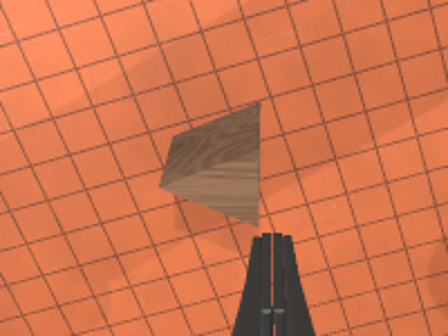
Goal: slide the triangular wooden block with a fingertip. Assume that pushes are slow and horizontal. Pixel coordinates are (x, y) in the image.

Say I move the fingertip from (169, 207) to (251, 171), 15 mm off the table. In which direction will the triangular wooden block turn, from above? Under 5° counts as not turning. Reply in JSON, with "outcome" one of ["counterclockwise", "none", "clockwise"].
{"outcome": "counterclockwise"}
